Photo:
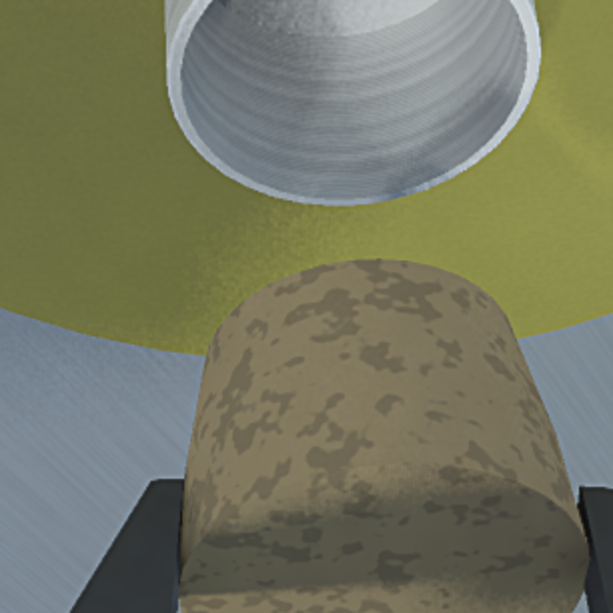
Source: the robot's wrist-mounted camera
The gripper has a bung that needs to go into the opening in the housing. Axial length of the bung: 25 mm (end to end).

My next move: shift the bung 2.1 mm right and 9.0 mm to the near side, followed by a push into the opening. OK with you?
Yes. It's already straight, so go ahead.
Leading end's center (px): [359, 366]
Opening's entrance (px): [353, 76]
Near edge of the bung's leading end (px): [348, 260]
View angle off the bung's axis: 50°
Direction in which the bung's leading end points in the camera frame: [-0.05, -0.82, 0.58]
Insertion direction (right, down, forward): [-0.04, -0.82, 0.58]
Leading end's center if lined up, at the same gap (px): [376, 298]
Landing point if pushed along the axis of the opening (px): [338, 146]
